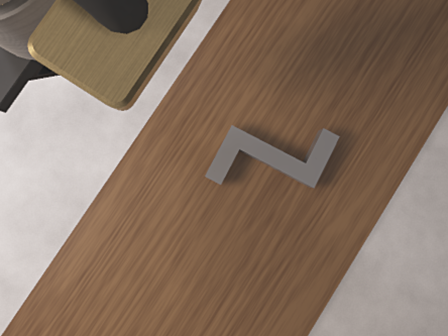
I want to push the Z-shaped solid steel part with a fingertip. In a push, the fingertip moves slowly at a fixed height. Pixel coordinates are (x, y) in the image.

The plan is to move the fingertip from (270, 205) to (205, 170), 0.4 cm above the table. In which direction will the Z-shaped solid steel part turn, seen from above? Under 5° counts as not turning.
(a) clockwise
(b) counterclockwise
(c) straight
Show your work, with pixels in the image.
In the image, it goes mostly left.
The center of mass is at (271, 156).
The push's line passes below the center of mass.
Pushing left, below the center of mass, turns it clockwise.
Answer: a
